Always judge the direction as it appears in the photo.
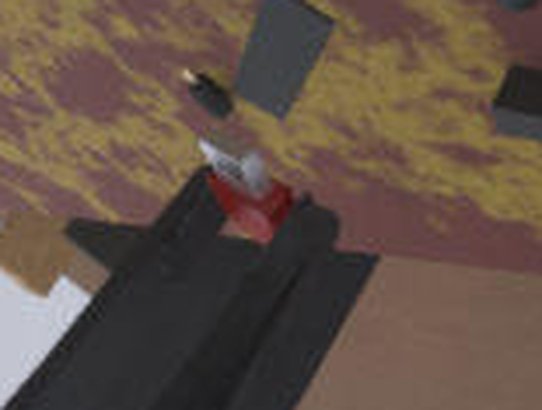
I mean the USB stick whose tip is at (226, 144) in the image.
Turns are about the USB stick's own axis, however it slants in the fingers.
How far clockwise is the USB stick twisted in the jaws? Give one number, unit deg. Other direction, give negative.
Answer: +8
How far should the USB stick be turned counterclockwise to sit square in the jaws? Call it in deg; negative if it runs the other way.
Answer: +8
